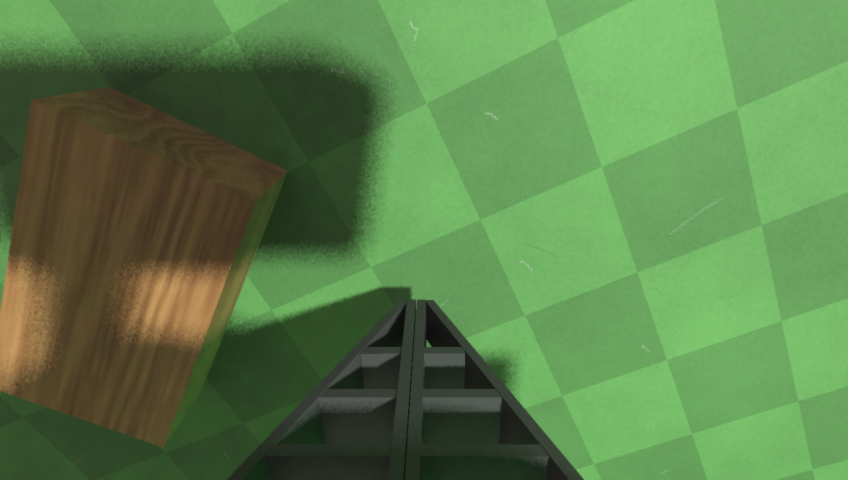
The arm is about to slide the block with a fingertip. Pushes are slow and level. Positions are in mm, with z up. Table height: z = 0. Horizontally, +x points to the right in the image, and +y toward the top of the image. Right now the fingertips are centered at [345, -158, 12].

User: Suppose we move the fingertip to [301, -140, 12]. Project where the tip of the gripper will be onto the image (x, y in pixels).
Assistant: [195, 237]

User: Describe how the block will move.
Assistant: It slides, and turns counterclockwise by about 20° (seen from above).
